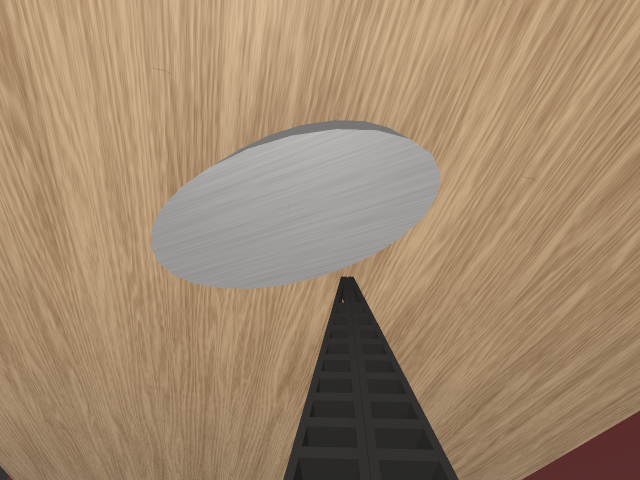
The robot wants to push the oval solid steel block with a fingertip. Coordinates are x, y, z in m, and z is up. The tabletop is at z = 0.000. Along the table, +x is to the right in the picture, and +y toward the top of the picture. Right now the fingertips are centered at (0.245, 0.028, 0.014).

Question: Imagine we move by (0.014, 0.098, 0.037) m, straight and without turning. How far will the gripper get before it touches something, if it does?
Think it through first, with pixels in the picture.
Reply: Path of the gripper's tip: (347, 282) to (422, 94)
Height above the table: 0.014 m to 0.051 m
After 0.025 m, a finger hits the oval solid steel block at (346, 266).
Answer: About 0.025 m

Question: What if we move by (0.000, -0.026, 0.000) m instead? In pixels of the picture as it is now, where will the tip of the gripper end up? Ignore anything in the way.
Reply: (344, 313)

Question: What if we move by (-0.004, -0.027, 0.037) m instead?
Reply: (340, 366)
